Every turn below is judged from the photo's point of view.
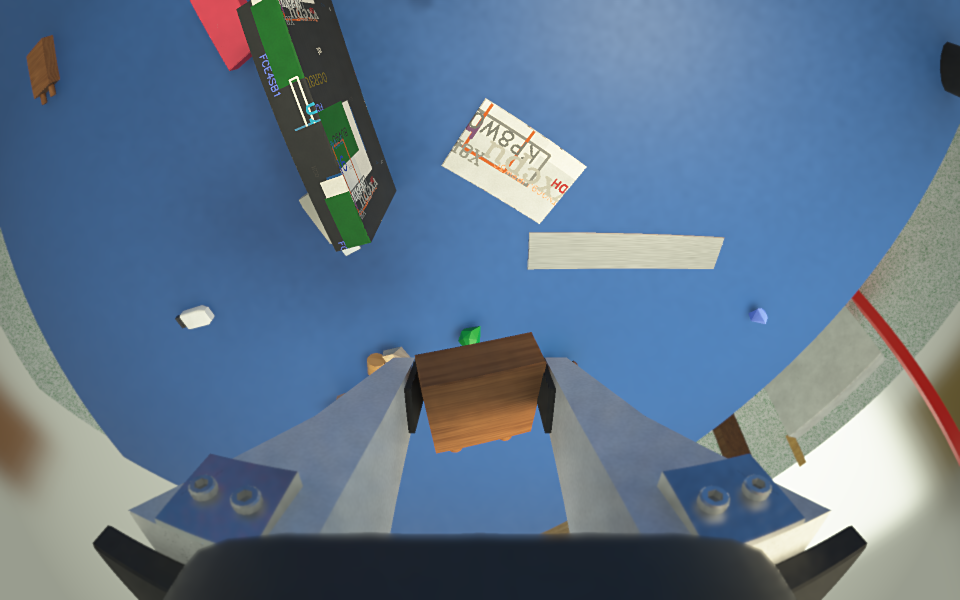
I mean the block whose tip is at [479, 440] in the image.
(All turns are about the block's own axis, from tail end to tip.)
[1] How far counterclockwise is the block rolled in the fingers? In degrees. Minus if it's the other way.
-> 15
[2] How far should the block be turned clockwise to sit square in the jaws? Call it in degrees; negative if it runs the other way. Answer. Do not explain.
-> 15
